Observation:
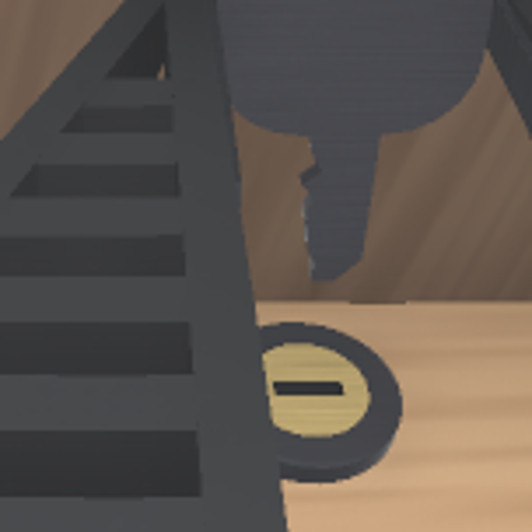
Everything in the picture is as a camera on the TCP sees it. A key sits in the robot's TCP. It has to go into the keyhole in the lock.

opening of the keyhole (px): (308, 388)
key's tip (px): (321, 276)
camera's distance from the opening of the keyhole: 12.6 cm
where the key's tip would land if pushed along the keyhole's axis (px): (298, 357)
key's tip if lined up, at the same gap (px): (332, 307)
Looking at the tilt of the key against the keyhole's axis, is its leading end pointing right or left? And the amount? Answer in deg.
right, 5°
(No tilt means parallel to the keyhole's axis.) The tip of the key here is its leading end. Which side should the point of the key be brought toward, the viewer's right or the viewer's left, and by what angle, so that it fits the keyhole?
The viewer's left, 5°
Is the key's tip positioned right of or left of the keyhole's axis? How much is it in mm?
left, 2 mm
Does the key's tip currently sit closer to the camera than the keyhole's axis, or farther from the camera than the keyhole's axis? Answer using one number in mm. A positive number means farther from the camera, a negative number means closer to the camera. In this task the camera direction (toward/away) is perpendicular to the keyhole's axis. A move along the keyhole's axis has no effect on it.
4
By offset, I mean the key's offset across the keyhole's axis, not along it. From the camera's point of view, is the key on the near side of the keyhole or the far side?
The far side.
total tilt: 6°
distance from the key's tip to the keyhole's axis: 5 mm
